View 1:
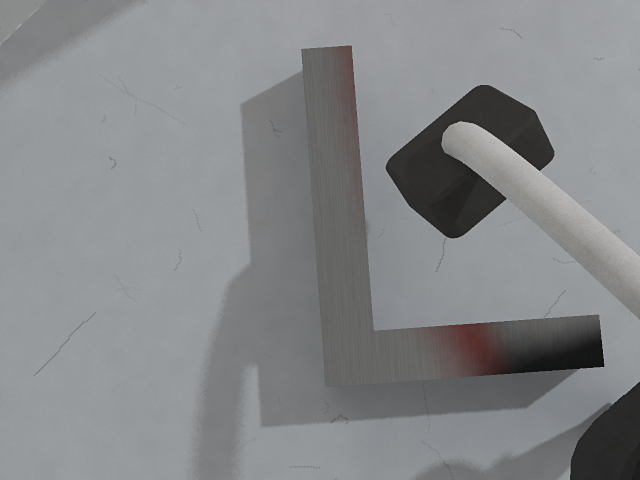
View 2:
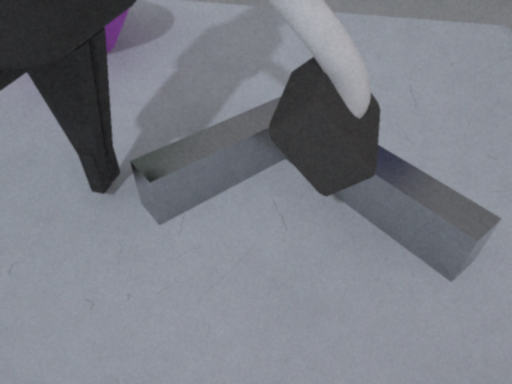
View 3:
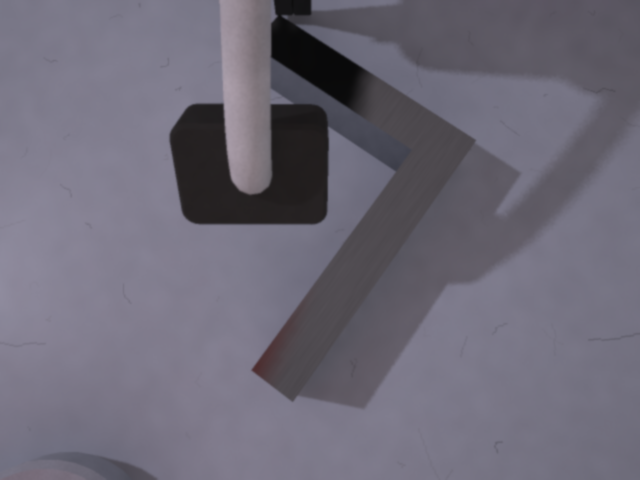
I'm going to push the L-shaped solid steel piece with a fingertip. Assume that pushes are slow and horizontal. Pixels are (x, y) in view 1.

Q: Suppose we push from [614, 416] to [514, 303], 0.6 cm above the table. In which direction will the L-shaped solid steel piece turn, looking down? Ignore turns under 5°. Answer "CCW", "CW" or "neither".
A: CCW
